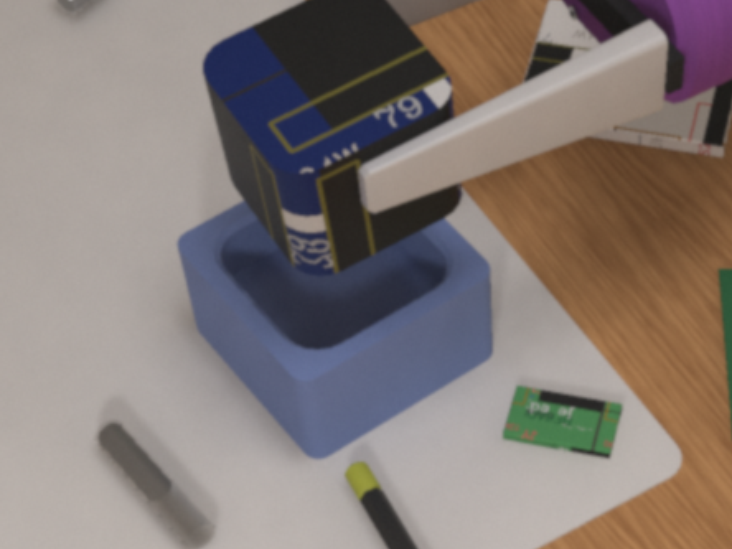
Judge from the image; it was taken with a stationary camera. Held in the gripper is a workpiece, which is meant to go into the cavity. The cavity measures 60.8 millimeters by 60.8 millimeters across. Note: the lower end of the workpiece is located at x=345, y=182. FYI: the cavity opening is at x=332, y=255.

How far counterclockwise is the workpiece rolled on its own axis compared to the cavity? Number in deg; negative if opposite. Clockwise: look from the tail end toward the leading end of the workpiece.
-5.2

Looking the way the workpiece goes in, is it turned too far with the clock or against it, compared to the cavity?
With it

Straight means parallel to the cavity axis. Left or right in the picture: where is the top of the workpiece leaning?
Left

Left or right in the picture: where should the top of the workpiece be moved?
Right

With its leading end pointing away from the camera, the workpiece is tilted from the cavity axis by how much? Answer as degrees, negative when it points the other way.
+2.6
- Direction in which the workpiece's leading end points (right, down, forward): [0.04, 0.48, 0.88]
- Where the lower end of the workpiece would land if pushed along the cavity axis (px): x=354, y=257
